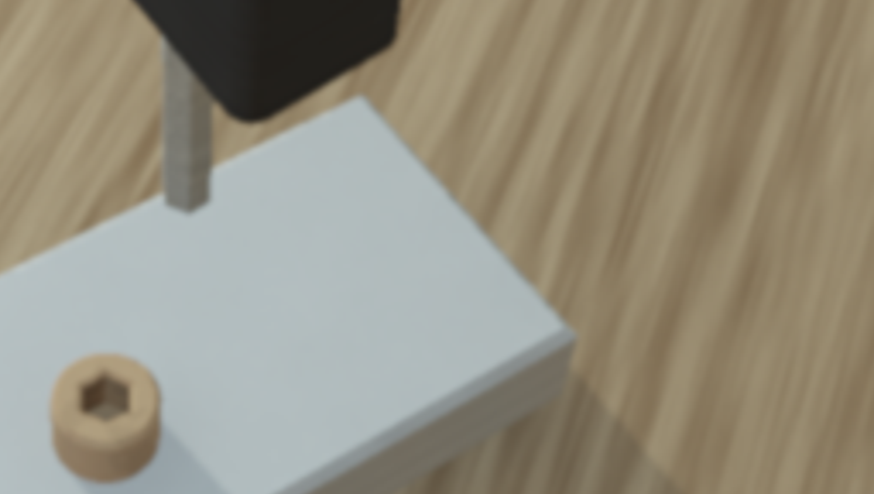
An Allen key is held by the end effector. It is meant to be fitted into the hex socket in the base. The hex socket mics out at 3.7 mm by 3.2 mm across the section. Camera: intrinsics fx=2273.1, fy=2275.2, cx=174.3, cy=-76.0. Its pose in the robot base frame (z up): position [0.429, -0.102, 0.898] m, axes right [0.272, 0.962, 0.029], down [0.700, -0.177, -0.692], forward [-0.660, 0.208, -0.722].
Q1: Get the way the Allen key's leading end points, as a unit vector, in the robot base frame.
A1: [-0.10, 0.06, -0.99]

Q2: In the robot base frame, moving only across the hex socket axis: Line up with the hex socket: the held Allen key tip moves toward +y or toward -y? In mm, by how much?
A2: 4 mm -y

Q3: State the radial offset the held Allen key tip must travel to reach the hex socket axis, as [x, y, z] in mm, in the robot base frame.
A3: [-2.2, -4.1, 0.0]

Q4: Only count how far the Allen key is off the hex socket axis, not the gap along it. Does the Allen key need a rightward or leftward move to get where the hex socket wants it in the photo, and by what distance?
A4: Leftward, 5 mm

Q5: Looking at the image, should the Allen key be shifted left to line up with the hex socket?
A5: Yes

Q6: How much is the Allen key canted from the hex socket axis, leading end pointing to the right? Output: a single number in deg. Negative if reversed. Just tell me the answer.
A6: 2

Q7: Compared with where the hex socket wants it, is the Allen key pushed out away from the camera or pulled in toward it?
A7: Pulled in

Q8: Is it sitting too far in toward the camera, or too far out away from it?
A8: Too far in toward the camera

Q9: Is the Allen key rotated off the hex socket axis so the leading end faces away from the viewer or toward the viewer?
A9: Away

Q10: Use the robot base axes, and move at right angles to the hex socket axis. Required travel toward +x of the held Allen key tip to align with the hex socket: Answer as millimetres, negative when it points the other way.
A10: -2
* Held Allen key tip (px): [186, 193]
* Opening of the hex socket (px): [106, 396]
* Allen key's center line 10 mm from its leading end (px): [187, 100]
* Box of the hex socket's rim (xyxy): [81, 374, 130, 419]
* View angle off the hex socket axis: 32 deg
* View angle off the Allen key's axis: 31 deg
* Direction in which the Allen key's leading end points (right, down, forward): [0.00, 0.61, 0.80]
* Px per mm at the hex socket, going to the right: 15.1
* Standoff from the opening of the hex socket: 24 mm
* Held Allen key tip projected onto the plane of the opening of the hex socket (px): [175, 411]
